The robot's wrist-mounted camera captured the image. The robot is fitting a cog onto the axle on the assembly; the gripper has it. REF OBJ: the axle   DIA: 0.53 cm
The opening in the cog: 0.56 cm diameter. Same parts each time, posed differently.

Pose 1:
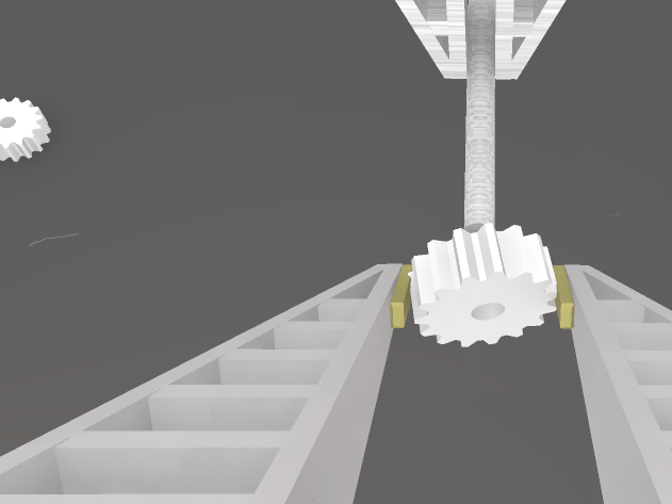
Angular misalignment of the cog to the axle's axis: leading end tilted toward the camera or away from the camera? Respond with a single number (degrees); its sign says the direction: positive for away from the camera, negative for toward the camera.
13
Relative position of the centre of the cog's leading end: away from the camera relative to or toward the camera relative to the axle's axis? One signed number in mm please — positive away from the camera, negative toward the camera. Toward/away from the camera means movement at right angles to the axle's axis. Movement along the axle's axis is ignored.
0
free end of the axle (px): (479, 229)
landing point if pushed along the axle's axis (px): (479, 229)

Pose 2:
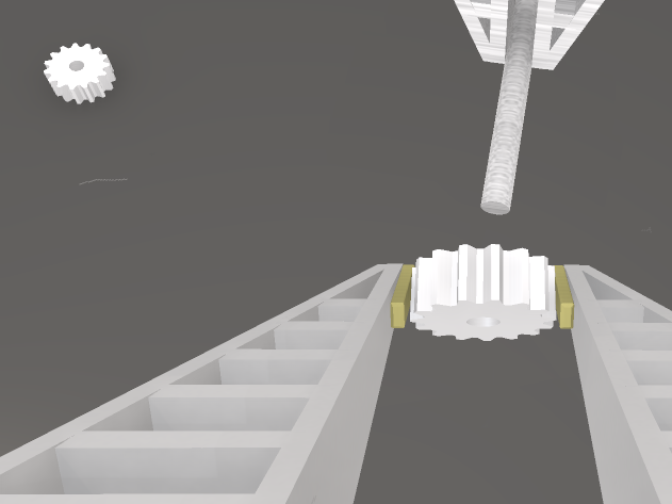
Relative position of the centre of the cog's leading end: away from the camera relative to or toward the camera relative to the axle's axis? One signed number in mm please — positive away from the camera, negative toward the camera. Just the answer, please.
-2
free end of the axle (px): (495, 208)
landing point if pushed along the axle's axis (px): (494, 204)
